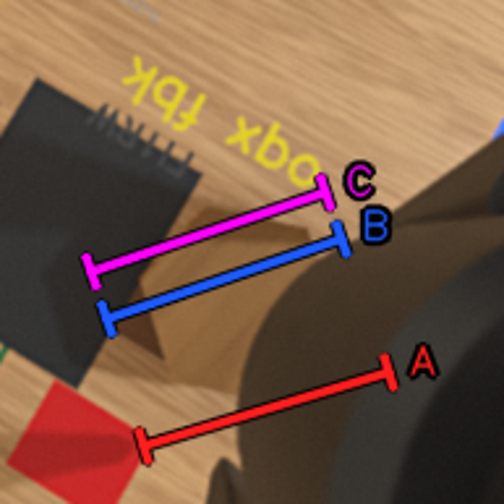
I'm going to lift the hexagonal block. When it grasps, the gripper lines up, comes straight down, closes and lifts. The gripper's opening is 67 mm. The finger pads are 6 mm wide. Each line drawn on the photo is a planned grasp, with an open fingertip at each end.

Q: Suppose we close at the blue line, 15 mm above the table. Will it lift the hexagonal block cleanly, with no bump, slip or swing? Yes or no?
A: Yes
